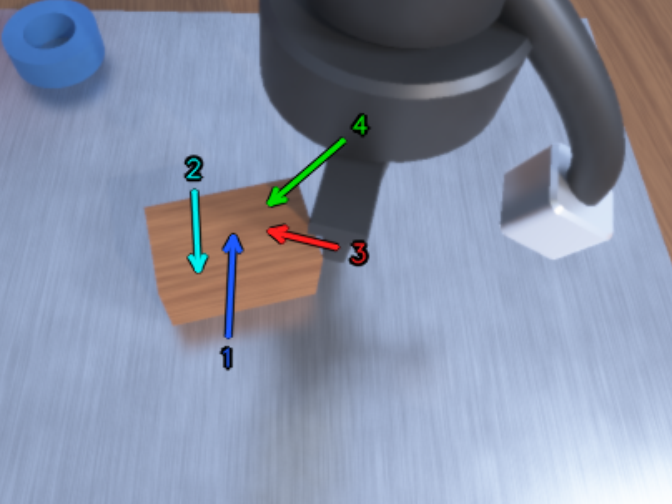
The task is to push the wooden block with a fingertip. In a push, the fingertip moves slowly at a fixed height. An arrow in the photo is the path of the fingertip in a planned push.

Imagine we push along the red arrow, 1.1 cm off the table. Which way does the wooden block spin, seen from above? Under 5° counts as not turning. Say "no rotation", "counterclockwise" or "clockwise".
counterclockwise
